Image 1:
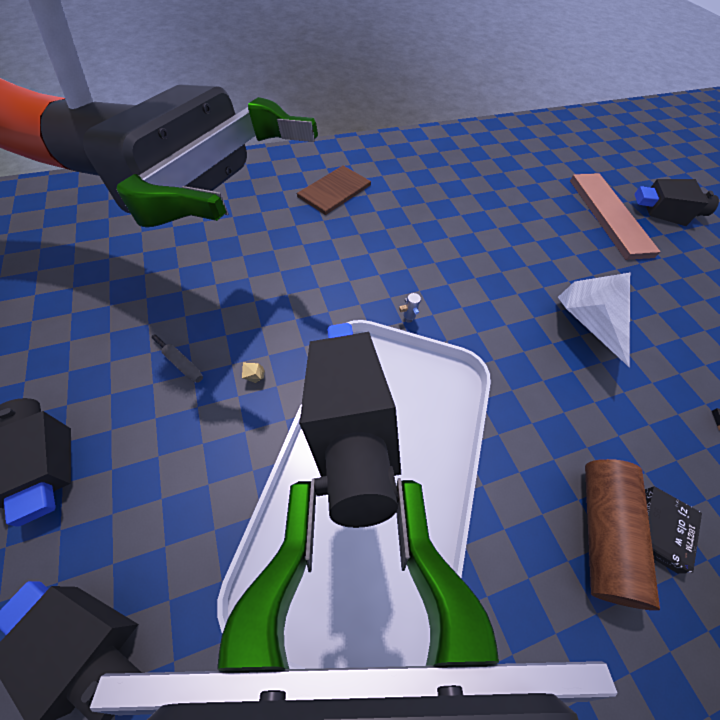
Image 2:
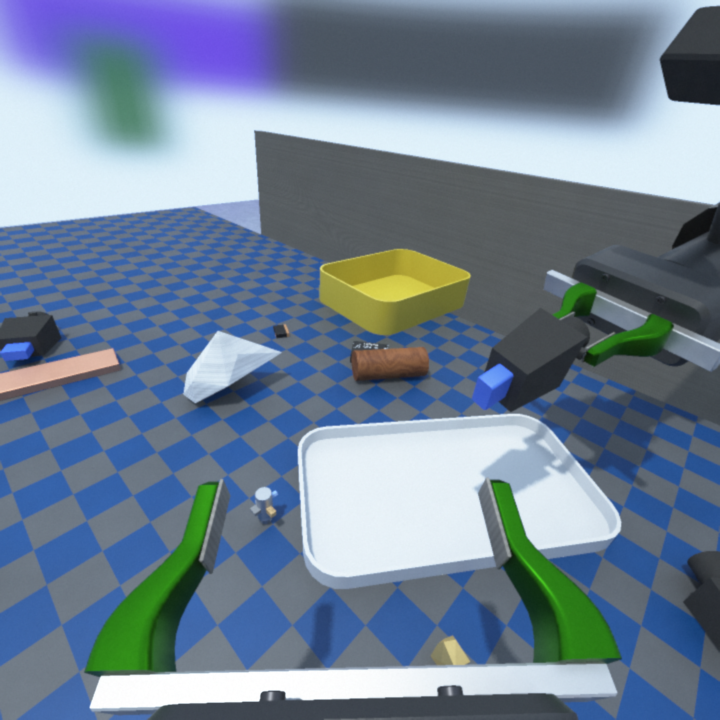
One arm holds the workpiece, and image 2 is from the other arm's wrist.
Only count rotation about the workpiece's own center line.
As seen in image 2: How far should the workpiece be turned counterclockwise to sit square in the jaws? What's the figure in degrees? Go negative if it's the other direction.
8.6
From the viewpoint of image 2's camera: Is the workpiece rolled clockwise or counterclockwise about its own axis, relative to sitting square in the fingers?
clockwise
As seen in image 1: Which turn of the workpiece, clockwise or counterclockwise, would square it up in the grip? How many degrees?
8.6° clockwise
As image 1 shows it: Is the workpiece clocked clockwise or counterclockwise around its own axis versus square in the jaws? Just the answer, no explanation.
counterclockwise
